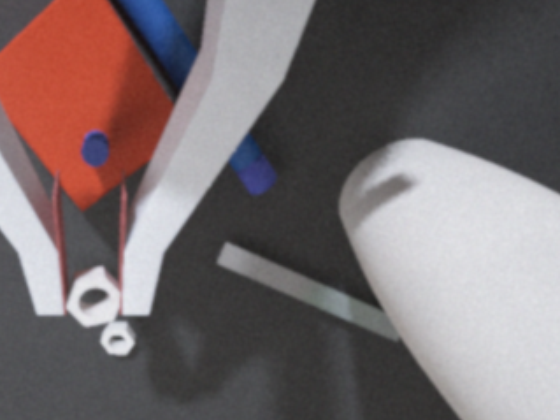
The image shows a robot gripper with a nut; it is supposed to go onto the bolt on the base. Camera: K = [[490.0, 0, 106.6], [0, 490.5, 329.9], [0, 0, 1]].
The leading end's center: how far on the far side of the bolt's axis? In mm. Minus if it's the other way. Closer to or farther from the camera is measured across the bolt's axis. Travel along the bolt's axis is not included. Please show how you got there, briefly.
Leading end at (92, 290), bolt at (94, 152)
Gap along the axis ≈ 24.5 mm
Pushed straight on, it lands at (94, 256)
Its miss has a component of 103.0 px away from the camera
Scale that way ≈ 3.36 px/mm
Offset = 103.0 / 3.36 = 30.7 mm
Answer: 30.7
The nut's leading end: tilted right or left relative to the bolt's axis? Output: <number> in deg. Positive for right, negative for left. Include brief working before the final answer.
Leading end at (92, 290)
10 mm back along its center line: (96, 308)
If it were straight, that would be at (91, 307)
The difference has a component of 4.9 px right
At about 4.01 px/mm, that's 4.9 / 4.01 = 1.2 mm
Its back end leans asin(1.2 / 10) = 7° that way, so its leading end points left
Answer: -7
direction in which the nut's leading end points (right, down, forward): [-0.12, -0.53, 0.84]
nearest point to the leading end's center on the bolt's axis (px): (92, 172)
